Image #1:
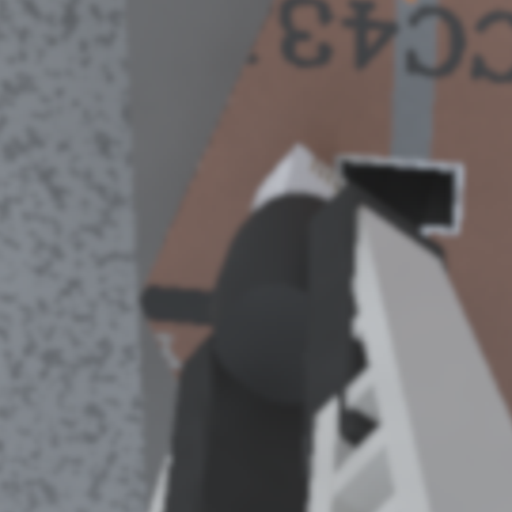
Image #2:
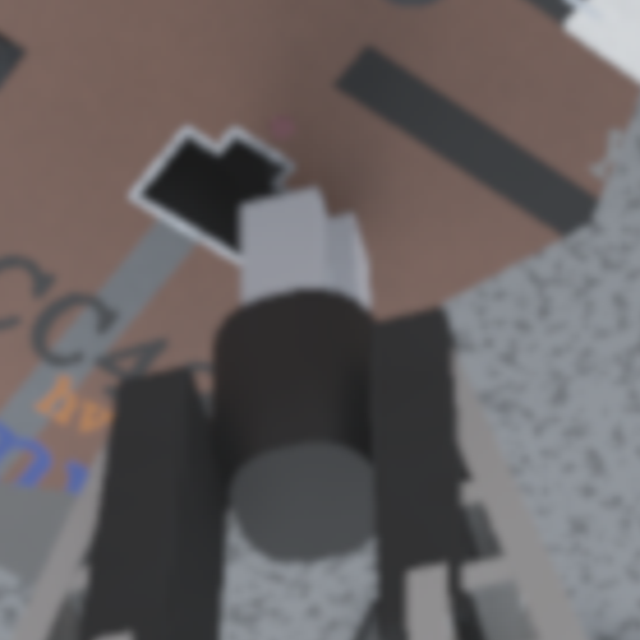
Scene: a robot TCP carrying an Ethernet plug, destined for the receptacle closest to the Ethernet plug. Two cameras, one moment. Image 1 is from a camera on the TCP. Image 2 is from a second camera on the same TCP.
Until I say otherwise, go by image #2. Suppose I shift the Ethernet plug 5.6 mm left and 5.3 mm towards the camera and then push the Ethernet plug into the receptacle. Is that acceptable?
No. Tilt the Ethernet plug's back end 5.6° right and 2.4° towards the camera, pivoting on its tip. Turn it 36.8° counterclockwise, as seen from its back end. Then make that move, and slide it straight in.
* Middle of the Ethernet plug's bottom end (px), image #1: [322, 199]
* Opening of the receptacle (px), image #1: [398, 194]
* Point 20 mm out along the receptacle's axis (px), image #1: [374, 294]
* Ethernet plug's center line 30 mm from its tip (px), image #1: [286, 330]
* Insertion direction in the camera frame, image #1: [0.12, -0.51, 0.85]
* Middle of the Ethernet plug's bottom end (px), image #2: [297, 249]
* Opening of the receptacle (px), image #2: [219, 200]
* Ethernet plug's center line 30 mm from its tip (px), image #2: [307, 480]
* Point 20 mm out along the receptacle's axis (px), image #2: [242, 331]
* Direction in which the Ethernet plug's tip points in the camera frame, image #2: [-0.05, -0.61, 0.79]
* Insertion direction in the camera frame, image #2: [-0.15, -0.56, 0.82]
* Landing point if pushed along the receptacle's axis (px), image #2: [295, 239]
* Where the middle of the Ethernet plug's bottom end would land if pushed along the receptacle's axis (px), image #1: [325, 192]
